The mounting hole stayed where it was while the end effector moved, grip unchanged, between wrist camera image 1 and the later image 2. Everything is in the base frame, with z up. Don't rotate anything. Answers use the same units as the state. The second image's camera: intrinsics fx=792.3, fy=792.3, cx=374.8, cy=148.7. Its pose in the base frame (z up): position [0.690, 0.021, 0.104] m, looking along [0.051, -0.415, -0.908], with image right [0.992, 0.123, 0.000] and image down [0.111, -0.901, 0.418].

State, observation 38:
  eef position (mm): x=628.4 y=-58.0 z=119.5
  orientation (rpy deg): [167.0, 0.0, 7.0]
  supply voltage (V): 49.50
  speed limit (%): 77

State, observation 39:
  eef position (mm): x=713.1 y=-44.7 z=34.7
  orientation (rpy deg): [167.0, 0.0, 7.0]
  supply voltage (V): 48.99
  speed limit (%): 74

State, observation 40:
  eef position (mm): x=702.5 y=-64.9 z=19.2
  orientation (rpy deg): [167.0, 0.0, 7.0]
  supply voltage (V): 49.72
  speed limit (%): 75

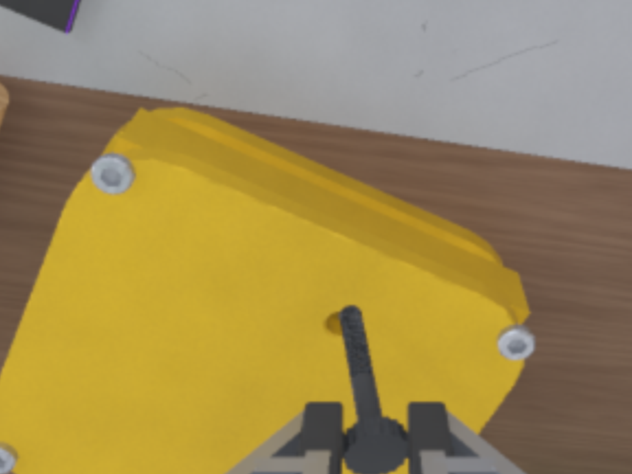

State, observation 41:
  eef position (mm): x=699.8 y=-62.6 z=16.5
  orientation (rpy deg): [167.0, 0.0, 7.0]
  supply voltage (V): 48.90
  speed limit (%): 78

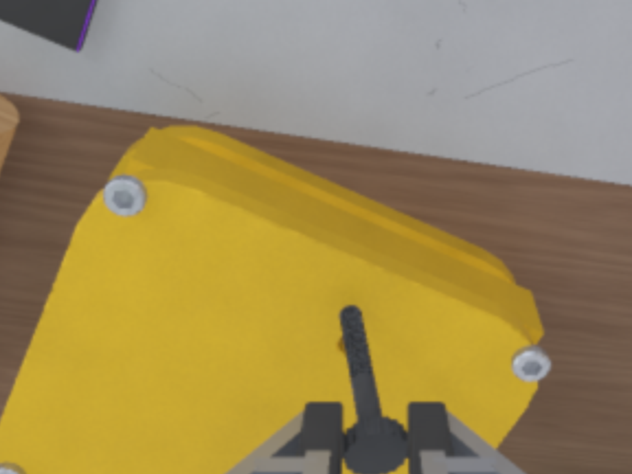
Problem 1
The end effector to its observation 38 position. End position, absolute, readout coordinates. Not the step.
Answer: x=628.4 y=-58.0 z=119.5

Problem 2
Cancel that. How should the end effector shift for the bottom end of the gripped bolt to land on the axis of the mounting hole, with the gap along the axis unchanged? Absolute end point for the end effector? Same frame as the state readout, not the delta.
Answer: x=701.2 y=-71.6 z=16.5

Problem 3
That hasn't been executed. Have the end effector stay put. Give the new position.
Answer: x=699.8 y=-62.6 z=16.5
